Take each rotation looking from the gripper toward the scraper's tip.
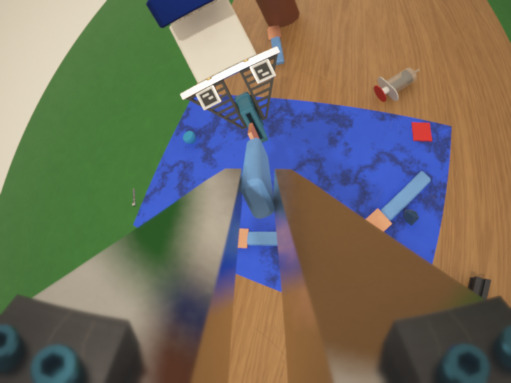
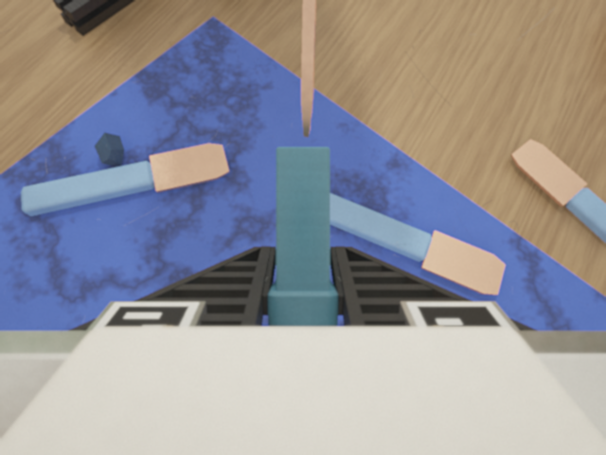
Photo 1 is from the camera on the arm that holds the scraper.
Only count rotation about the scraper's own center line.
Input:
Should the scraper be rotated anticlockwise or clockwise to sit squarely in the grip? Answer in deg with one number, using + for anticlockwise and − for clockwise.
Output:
-24.0
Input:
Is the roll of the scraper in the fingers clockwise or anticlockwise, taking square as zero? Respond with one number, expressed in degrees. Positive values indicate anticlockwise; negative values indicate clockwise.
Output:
24.0
